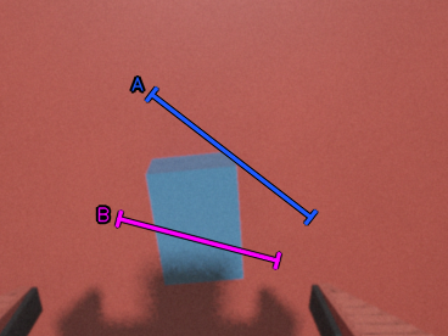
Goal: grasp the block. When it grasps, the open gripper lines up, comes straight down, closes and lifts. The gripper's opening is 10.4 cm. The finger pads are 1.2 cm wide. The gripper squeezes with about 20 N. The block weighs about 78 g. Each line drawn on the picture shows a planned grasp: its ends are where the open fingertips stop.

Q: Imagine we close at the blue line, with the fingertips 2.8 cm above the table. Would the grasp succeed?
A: No
